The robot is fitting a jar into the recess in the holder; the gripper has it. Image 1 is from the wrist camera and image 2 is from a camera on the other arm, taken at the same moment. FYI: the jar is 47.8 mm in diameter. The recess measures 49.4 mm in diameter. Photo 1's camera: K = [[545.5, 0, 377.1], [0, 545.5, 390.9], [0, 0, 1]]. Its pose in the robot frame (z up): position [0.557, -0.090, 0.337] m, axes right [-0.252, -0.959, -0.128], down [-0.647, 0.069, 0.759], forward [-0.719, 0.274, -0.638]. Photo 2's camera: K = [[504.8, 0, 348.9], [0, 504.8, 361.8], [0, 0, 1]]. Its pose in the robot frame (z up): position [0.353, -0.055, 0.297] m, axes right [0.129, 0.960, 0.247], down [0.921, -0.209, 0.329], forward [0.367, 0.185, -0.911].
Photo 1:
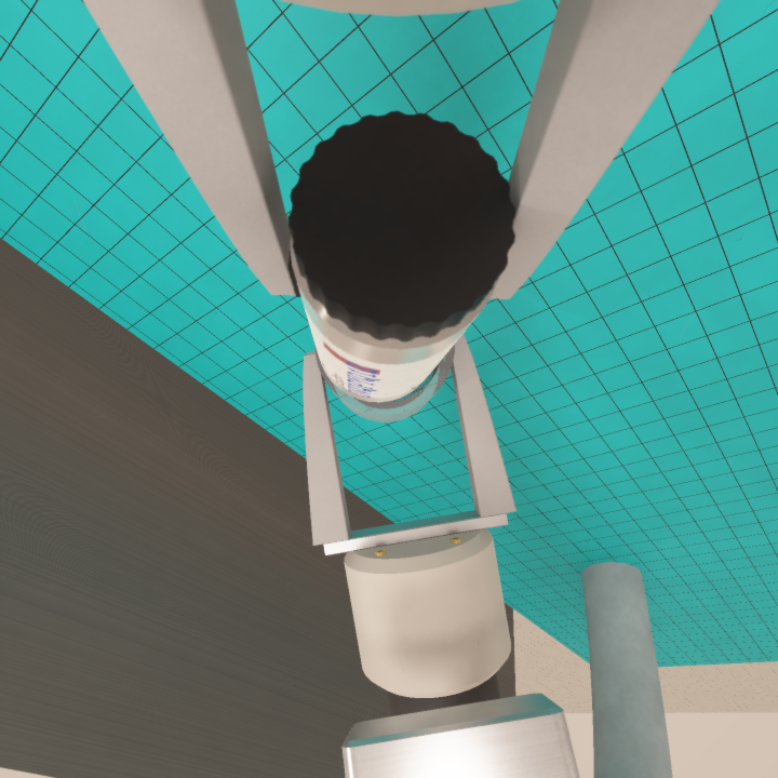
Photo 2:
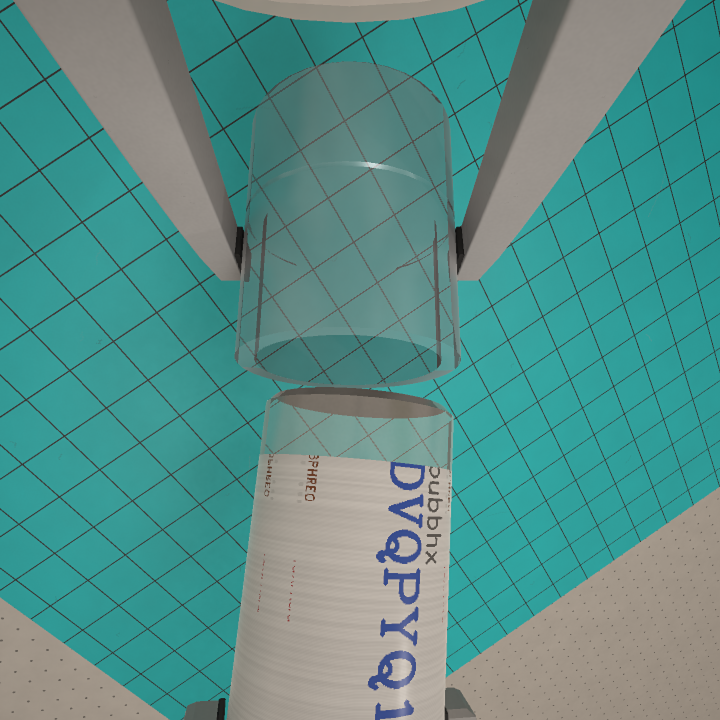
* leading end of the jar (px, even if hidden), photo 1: [377, 344]
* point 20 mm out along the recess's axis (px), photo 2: [346, 439]
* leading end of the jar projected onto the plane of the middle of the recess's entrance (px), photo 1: [377, 349]
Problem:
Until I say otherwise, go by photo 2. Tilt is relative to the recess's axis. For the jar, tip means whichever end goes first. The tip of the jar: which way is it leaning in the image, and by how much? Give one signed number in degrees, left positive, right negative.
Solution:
-4°
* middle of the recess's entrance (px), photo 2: [347, 364]
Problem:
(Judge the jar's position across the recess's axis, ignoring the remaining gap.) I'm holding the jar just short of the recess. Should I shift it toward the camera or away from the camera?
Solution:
I should shift it away from the camera.
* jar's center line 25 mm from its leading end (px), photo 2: [352, 505]
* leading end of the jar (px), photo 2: [359, 405]
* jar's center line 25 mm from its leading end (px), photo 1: [380, 328]
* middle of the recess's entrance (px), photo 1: [384, 344]
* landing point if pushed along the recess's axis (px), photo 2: [360, 362]
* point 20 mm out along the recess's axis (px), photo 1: [384, 334]
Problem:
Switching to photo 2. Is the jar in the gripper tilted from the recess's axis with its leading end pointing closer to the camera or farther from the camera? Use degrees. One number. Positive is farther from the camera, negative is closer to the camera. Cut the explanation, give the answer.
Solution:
-1
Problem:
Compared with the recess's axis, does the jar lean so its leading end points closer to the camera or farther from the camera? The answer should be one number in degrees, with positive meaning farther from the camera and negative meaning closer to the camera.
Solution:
-1
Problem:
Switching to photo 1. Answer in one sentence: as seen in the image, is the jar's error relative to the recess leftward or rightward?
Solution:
Its error is leftward.
